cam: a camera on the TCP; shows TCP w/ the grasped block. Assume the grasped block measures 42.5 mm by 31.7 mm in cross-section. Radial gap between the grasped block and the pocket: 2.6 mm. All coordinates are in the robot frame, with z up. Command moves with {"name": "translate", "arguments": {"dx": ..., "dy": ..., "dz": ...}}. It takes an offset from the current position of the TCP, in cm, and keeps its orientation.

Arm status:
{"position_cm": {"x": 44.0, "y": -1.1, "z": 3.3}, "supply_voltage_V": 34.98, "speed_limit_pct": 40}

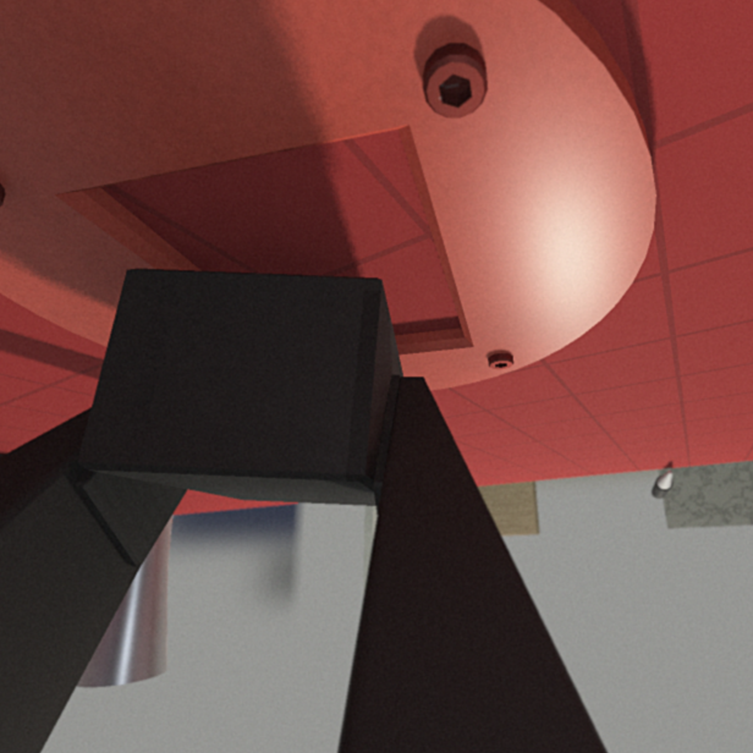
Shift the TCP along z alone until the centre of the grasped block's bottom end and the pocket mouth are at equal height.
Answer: {"name": "translate", "arguments": {"dx": 0.0, "dy": 0.0, "dz": -0.4}}
